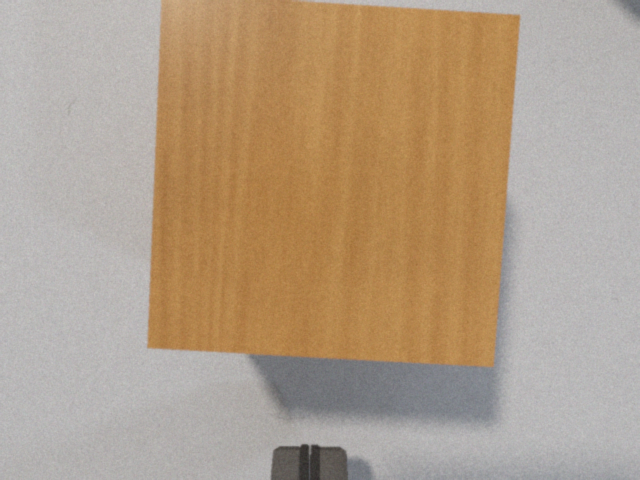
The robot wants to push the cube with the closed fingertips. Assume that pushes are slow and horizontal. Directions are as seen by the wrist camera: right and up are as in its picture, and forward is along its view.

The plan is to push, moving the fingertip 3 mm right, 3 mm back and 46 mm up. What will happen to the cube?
It slides along with almost no turn.
